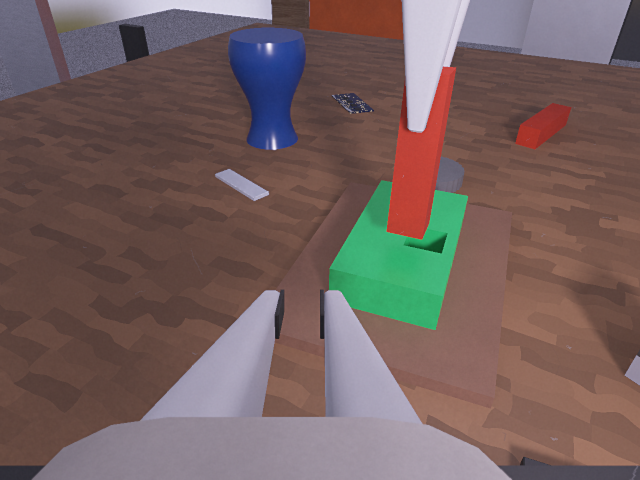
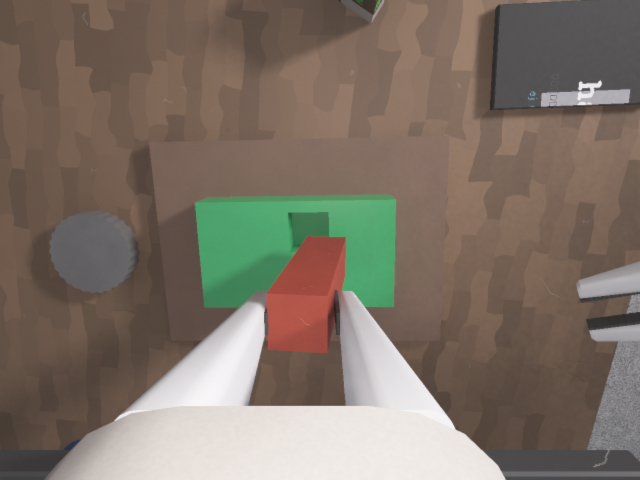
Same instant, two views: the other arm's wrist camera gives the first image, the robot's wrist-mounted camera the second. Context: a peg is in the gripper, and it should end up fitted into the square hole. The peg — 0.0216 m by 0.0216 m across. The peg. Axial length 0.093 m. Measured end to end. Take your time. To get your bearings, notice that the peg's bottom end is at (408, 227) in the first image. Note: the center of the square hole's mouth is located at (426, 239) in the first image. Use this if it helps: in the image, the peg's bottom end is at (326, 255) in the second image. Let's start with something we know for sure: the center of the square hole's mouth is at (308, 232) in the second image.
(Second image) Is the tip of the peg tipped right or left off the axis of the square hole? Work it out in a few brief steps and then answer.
Tip at (326, 255)
50 mm back along its center line: (314, 284)
If it were straight, that would be at (323, 283)
The difference has a component of 9.1 px left
At about 2.22 px/mm, that's 9.1 / 2.22 = 4.1 mm
Its tail end leans asin(4.1 / 50) = 5° that way, so its tip points right
Answer: right

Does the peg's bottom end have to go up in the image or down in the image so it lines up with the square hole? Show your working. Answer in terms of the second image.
Tip at (326, 255), square hole at (308, 232)
Gap along the axis ≈ 12.8 mm
Pushed straight in, it lands at (327, 249)
Its miss has a component of 17.2 px down in the image
Scale that way ≈ 1.65 px/mm
Offset = 17.2 / 1.65 = 10.4 mm
Answer: up
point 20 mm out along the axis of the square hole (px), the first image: (430, 212)
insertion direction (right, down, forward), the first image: [-0.01, 0.82, 0.58]
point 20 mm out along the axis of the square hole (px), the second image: (306, 239)
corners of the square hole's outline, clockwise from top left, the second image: (287, 212), (328, 212), (329, 251), (289, 252)
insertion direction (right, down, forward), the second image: [0.05, -0.23, 0.97]
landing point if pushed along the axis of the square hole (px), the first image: (405, 244)
